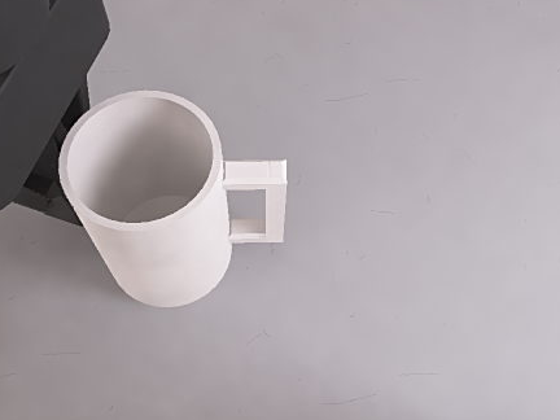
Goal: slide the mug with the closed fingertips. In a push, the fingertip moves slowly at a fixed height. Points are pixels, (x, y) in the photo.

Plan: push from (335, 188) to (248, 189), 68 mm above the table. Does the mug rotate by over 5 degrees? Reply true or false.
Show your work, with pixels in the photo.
In the photo, it goes mostly left.
The center of mass is at (171, 213). Projected to the push's height, it's at (164, 189).
The push's line passes through the center of mass.
Pushing left, through the center of mass, slides it with almost no turn.
Answer: false
